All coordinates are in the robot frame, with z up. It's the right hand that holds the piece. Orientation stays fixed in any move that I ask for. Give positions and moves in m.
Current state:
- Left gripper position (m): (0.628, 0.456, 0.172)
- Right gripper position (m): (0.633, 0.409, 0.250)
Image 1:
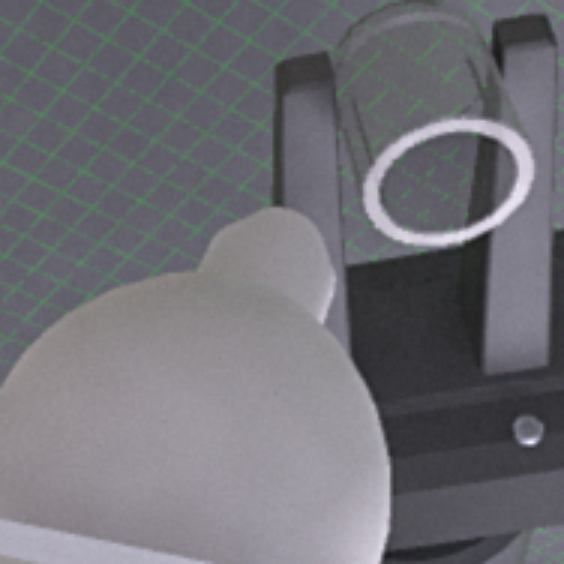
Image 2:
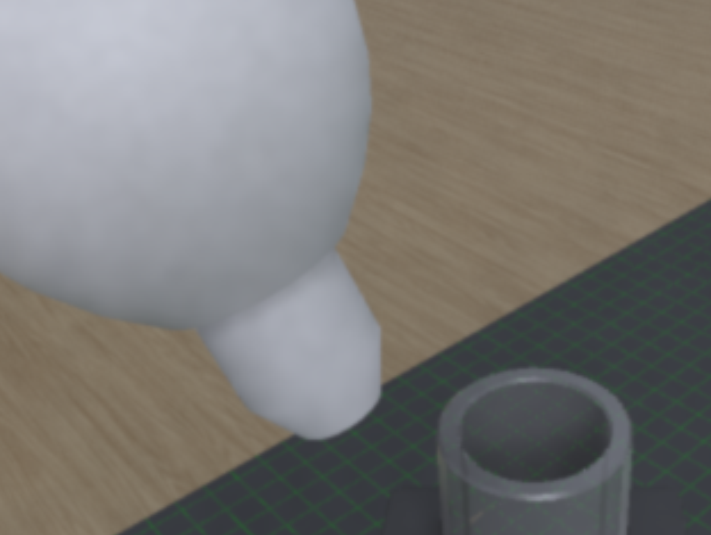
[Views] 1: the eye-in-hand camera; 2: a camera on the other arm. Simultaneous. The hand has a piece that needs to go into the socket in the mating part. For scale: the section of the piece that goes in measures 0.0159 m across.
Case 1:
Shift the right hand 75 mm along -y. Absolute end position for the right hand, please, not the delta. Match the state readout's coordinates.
(0.633, 0.334, 0.250)
